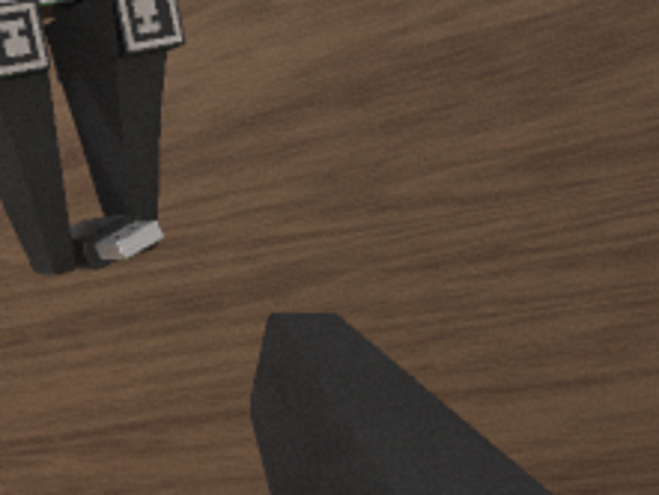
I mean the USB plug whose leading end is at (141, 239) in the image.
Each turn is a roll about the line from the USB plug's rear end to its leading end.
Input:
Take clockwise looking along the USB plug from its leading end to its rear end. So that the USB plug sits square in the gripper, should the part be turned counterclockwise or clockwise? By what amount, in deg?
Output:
13° clockwise
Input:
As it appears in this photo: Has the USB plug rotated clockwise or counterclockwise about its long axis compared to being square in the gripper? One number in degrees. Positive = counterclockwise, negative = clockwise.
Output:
13
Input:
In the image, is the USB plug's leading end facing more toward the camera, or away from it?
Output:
Toward
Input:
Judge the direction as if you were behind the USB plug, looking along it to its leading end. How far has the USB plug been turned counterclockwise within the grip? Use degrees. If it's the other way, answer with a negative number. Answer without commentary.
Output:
-13
